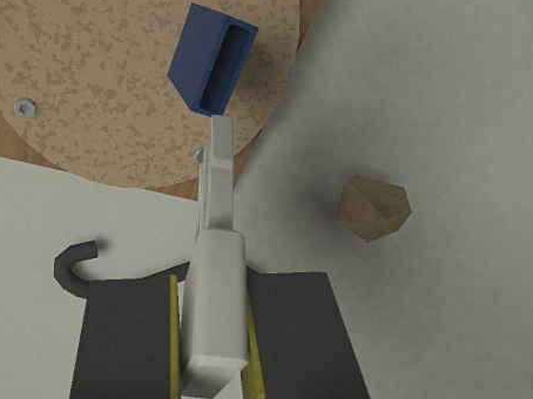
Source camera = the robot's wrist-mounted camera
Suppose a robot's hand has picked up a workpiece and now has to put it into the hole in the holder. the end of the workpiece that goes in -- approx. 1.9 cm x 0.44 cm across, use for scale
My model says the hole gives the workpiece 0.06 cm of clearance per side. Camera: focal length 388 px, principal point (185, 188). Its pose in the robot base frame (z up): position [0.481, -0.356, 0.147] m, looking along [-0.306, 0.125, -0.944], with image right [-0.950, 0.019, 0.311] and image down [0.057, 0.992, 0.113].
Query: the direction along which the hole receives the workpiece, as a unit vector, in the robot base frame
[-0.11, -0.38, -0.92]

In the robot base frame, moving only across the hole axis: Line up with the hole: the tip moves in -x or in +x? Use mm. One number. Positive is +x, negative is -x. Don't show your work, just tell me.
-3.1

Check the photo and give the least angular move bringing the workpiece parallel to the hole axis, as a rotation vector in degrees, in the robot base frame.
[24, -12, 2]

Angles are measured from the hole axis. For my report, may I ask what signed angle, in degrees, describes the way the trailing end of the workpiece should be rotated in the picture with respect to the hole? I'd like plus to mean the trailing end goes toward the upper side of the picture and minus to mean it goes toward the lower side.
+22°

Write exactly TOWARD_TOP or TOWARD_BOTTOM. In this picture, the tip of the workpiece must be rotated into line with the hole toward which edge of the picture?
TOWARD_BOTTOM

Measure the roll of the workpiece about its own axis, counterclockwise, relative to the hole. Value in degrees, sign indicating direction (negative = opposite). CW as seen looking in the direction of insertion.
15

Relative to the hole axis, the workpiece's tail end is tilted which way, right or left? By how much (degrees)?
Left, 14°

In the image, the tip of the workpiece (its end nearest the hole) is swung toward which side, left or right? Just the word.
right

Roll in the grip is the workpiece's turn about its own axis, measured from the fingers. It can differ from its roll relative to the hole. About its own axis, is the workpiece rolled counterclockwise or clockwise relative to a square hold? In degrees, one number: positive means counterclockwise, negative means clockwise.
-8

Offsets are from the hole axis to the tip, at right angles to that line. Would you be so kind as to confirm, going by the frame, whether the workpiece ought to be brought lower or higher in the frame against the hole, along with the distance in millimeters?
Higher, 13.7 mm

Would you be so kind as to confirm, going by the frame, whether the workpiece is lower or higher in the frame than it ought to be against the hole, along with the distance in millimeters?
Lower, 13.7 mm

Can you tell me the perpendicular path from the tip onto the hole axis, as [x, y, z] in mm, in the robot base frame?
[-3.1, -12.9, 5.6]

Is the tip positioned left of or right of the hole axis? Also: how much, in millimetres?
Left, 4.5 mm

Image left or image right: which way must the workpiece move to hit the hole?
Image right
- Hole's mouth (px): (223, 70)
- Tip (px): (215, 144)
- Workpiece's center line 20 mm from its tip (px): (212, 217)
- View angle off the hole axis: 21°
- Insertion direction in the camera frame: [-0.19, -0.48, 0.85]
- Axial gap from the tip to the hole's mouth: 11.2 mm
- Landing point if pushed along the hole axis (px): (203, 127)
